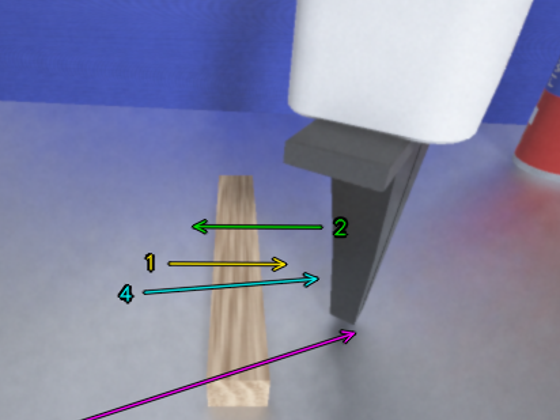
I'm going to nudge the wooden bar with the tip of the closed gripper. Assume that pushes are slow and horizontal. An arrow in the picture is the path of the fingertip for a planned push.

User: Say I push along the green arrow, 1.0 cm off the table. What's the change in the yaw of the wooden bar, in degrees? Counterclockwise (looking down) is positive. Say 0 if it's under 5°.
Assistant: 31
